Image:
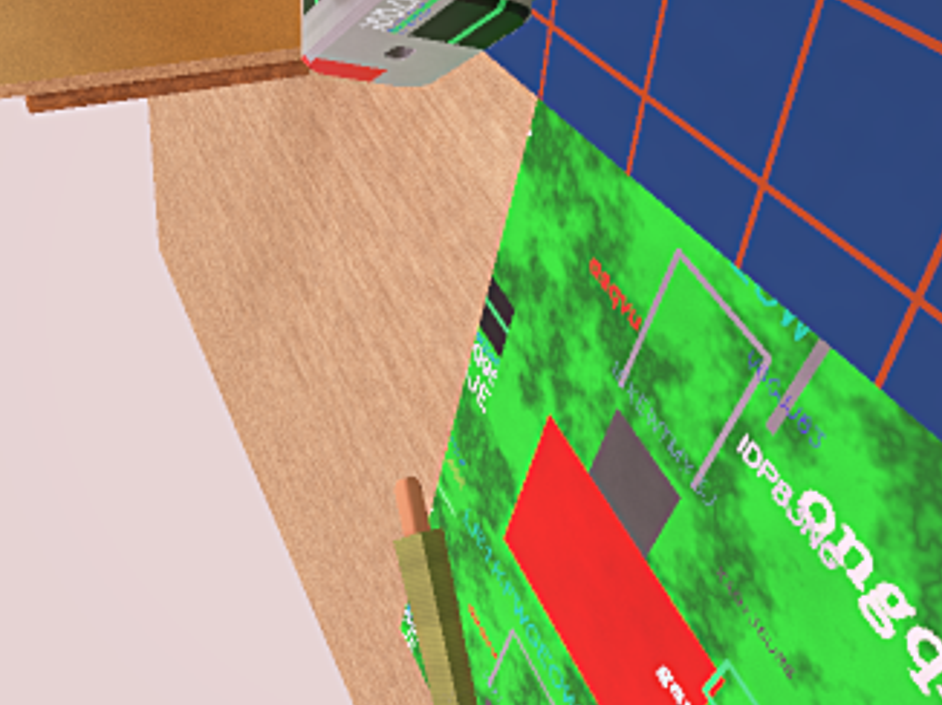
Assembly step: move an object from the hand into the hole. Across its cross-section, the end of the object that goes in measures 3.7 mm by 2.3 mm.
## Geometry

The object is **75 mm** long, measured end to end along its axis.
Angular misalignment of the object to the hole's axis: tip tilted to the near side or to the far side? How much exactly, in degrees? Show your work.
If it were straight, the object would be seen about 94° from end-on
It's seen about 85° from end-on
Its rear end leans 94 - 85 = 9° to the near side, so its tip points to the far side
Answer: 9 degrees to the far side

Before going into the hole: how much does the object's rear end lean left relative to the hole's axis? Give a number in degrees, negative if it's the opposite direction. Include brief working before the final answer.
Tip at x=405, y=478
20 mm back along its center line: x=443, y=651
If it were straight, that would be at x=405, y=652
The difference has a component of 37.6 px right
At about 8.7 px/mm, that's 37.6 / 8.7 = 4.3 mm
Its rear end leans asin(4.3 / 20) = 12° that way, so its tip points left
Answer: -12

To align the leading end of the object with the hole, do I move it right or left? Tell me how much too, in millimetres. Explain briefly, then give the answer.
Tip at x=405, y=478, hole at x=399, y=53
Gap along the axis ≈ 52.3 mm
Pushed straight in, it lands at x=406, y=49
Its miss has a component of 6.2 px right
Scale that way ≈ 8.11 px/mm
Offset = 6.2 / 8.11 = 0.8 mm
Answer: 0.8 mm left
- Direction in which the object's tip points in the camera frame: [-0.23, -0.95, 0.22]
